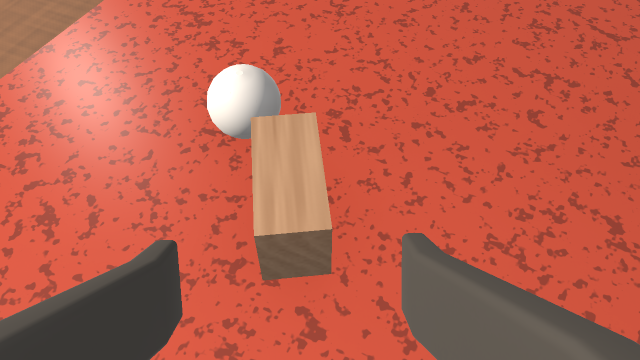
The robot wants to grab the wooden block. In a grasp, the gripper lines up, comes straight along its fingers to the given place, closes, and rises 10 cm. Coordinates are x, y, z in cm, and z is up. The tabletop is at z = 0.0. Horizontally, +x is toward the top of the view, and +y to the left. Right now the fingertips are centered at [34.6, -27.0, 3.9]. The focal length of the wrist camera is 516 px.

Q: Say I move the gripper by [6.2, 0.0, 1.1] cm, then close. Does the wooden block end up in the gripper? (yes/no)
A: no
